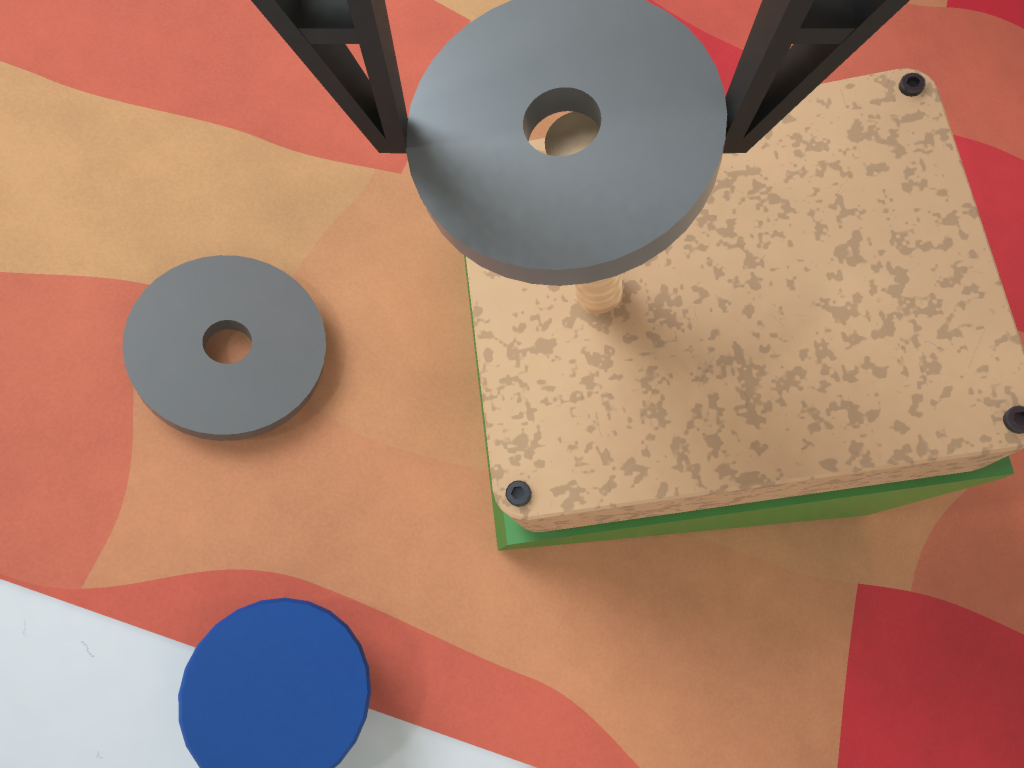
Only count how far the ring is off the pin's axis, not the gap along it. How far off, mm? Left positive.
2 mm
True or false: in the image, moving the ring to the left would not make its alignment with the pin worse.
False
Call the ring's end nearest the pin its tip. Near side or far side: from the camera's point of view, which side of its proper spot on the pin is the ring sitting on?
Near side
